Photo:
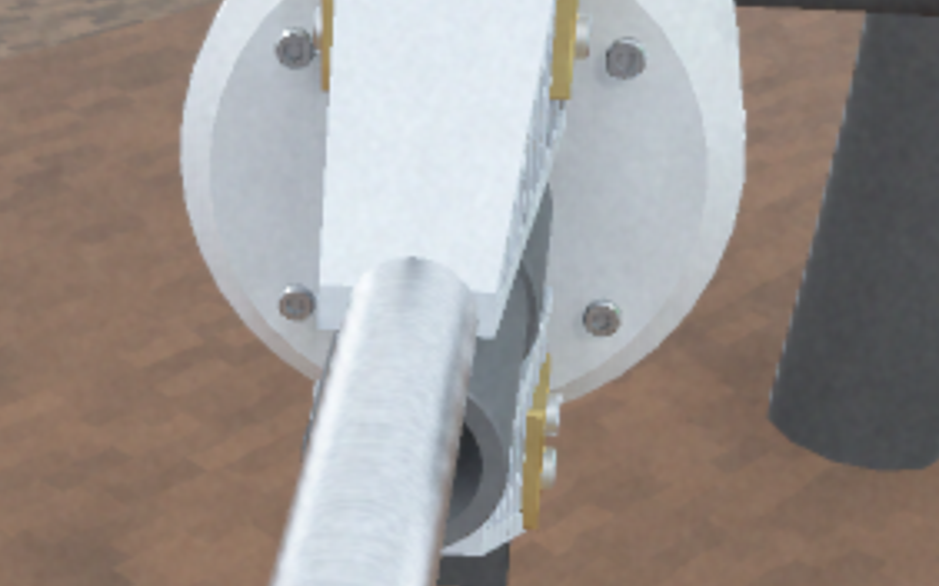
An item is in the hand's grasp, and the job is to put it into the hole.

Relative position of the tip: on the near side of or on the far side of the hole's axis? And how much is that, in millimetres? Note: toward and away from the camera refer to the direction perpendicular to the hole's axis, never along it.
16.3 mm to the near side
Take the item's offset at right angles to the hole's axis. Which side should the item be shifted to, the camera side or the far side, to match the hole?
The far side, 16.3 mm.
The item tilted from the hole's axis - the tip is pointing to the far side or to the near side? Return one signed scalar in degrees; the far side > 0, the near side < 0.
0
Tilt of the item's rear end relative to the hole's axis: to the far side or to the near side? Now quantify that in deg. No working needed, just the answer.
0°
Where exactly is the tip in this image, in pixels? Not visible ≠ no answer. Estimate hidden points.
x=411, y=319
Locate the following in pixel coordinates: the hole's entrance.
x=403, y=465
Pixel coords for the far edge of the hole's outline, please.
x=389, y=531
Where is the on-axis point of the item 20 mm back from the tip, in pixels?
x=389, y=419
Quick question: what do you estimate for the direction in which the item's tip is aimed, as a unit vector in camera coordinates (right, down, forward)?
[0.17, -0.60, 0.78]
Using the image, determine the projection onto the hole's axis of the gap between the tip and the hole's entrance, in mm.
1.1
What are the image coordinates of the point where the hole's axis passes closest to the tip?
x=402, y=471
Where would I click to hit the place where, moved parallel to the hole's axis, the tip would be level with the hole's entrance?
x=412, y=314
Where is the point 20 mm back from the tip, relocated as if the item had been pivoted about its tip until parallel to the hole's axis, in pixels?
x=389, y=419
